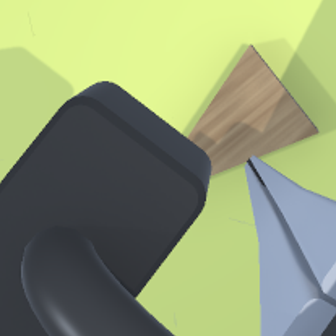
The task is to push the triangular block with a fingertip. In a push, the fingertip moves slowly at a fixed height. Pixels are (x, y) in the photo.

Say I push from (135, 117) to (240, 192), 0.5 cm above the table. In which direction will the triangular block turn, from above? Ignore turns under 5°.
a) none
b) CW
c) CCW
c
